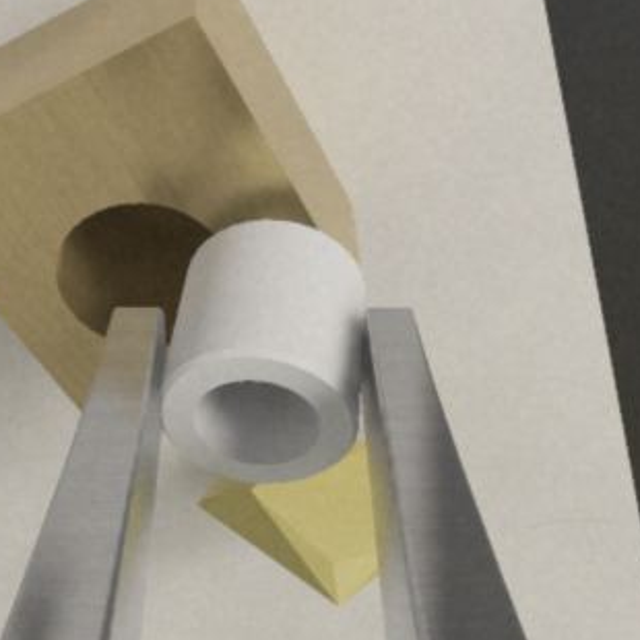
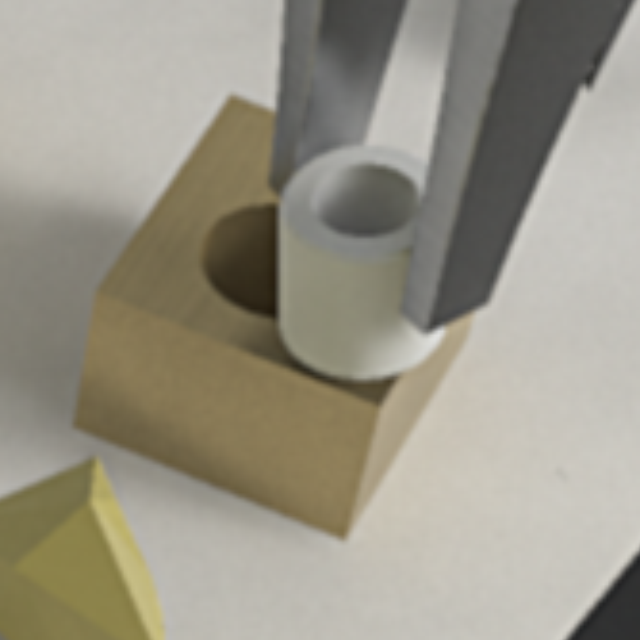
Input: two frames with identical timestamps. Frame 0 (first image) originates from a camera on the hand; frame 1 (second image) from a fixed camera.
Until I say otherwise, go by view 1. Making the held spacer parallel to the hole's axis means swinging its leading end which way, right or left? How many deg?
Left, 5 degrees
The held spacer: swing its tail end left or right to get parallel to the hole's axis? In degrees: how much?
Right, 5 degrees
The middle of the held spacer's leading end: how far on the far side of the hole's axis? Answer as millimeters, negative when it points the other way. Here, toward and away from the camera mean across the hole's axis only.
-1.6
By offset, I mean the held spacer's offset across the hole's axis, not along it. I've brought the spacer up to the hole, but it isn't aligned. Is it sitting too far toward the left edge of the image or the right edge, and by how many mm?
The right edge, 15.0 mm
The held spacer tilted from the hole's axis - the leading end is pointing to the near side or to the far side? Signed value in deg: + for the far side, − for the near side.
-7
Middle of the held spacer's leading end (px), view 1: [275, 290]
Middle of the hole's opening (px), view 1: [144, 278]
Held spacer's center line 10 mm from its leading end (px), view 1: [266, 353]
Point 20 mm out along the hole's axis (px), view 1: [125, 394]
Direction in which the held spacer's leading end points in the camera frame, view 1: [0.10, -0.67, 0.74]
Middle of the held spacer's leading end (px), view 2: [362, 319]
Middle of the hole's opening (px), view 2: [280, 261]
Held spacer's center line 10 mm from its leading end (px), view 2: [364, 260]
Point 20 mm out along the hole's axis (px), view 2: [306, 143]
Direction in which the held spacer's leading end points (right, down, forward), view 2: [0.12, 0.58, 0.81]
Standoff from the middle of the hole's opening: 2.7 mm
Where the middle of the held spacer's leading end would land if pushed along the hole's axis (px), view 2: [358, 334]
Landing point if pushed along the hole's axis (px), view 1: [275, 276]
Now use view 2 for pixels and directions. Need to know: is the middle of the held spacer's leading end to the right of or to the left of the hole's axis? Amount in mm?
Right, 11.5 mm
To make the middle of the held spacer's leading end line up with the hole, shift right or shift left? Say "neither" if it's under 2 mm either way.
Left
